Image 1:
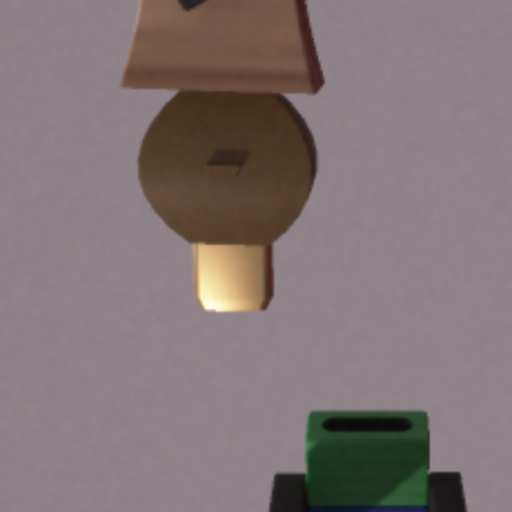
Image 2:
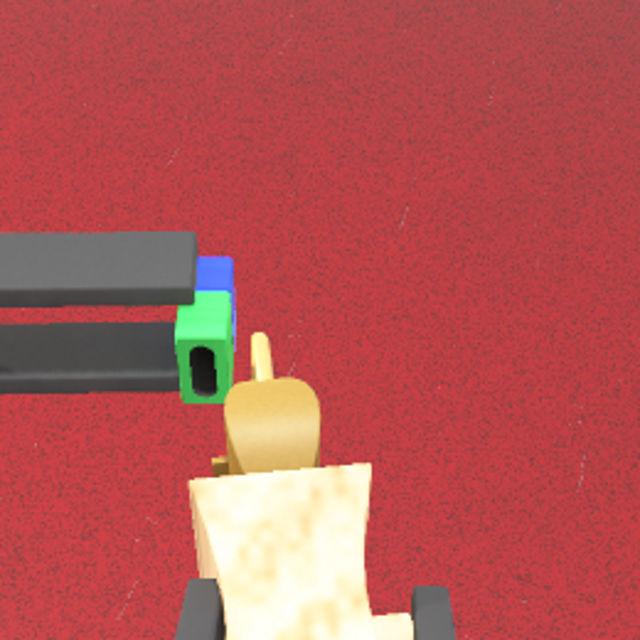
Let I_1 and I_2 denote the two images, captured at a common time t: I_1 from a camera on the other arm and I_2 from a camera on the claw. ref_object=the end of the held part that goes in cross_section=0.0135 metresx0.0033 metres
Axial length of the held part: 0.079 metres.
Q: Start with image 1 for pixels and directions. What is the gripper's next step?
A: Swing the held part's rear end 2° left and 8° toward the camera, pivoting on its tip. Move the held part 21.8 mm right and 14.4 mm toward the camera. Then slide it straight in.

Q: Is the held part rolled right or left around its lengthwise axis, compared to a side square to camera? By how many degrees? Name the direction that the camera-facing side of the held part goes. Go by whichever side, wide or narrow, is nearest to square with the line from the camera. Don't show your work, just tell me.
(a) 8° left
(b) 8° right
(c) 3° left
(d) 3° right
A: a
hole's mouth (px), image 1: [367, 424]
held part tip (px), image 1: [233, 308]
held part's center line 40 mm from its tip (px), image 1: [229, 65]
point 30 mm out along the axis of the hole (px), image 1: [366, 255]
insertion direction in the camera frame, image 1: [-0.01, 0.89, 0.45]
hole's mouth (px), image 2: [203, 372]
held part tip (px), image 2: [259, 353]
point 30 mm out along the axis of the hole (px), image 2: [192, 491]
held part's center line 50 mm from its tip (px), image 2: [290, 593]
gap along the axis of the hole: 15.8 mm
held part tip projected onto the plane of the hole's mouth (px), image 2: [262, 291]
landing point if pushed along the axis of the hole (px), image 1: [239, 390]

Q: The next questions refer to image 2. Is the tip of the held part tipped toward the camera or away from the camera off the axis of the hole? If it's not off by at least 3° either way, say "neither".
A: neither
